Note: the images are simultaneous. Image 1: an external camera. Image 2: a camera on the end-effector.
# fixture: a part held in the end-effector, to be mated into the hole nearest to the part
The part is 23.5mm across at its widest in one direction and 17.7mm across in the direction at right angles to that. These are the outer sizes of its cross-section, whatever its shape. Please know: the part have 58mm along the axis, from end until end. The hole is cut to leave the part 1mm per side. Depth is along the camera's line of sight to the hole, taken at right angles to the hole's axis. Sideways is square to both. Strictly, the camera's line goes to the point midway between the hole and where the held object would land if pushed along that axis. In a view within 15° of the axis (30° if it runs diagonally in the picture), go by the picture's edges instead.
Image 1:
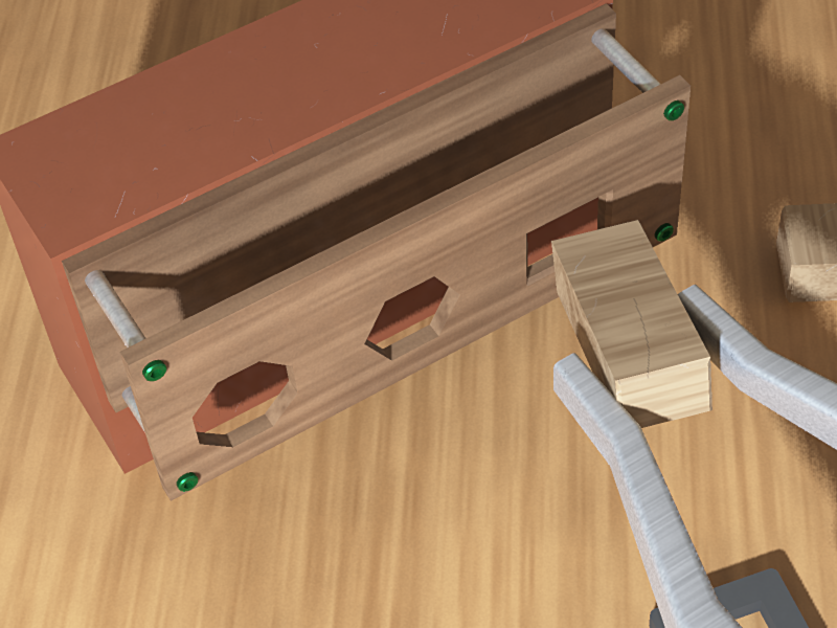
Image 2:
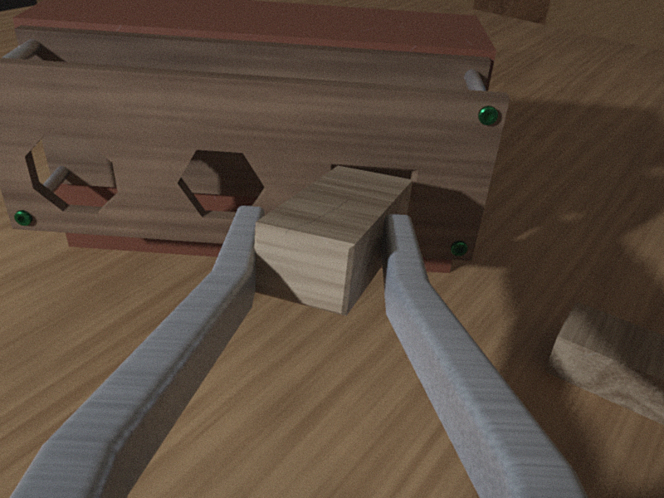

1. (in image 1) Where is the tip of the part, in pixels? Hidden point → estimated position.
x=596, y=254
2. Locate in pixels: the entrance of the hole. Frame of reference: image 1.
x=569, y=238
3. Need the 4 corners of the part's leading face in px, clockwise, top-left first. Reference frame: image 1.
x=554, y=240, x=633, y=221, x=636, y=267, x=559, y=286
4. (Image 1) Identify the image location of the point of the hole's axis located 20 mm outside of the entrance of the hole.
x=612, y=286
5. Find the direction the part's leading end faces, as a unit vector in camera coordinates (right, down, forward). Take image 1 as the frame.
[-0.21, -0.62, 0.76]
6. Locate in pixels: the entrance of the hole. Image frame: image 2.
x=371, y=196
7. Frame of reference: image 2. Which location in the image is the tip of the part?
x=371, y=199
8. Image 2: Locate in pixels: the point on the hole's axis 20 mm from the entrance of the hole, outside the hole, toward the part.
x=372, y=229
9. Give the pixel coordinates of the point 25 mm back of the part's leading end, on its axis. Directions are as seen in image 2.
x=346, y=224
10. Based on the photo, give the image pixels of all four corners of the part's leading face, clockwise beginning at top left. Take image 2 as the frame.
x=341, y=168, x=409, y=181, x=402, y=230, x=336, y=216
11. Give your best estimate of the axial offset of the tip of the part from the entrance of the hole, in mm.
13.1
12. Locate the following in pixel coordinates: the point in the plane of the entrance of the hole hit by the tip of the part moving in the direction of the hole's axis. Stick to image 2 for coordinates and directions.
x=371, y=179
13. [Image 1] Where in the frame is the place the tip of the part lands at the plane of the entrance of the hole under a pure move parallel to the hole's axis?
x=568, y=223
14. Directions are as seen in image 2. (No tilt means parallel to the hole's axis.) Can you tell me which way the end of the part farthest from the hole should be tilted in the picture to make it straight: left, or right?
Right
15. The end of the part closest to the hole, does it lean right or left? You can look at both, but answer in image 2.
It leans right.
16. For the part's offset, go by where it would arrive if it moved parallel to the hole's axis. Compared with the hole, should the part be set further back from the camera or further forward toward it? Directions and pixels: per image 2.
Further back
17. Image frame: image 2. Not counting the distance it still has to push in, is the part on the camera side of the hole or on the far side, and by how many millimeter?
On the camera side, 6.6 mm.
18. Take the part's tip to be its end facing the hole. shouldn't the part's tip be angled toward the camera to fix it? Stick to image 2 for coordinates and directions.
yes
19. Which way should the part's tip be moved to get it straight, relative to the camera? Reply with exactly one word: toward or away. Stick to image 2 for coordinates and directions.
toward
